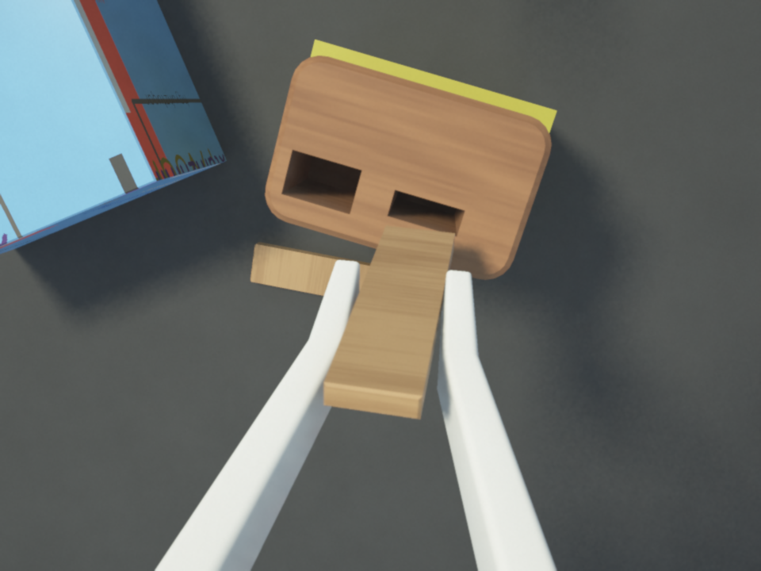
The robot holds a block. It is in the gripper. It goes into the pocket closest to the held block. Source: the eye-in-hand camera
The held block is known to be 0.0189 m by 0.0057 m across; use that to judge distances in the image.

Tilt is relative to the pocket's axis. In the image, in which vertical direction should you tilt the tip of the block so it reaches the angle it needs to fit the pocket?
Down
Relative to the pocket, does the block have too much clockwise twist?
No.
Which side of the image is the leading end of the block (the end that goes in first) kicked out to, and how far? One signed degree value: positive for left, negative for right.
-5.3°
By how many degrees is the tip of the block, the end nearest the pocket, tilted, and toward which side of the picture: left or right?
5.3° to the right
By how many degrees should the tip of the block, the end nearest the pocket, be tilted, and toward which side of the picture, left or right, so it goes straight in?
5.3° to the left
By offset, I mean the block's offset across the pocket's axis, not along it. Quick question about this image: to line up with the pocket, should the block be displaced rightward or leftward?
It should be displaced rightward.
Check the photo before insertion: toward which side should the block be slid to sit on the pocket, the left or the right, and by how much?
The right, 1 mm
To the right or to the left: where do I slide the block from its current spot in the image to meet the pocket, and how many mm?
To the right, 1 mm
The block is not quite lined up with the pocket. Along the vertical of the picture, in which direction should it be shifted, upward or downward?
Upward
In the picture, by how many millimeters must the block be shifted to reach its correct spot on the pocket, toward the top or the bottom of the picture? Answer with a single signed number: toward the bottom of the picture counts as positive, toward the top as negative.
-5 mm
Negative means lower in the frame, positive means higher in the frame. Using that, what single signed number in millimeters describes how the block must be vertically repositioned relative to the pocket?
+5 mm
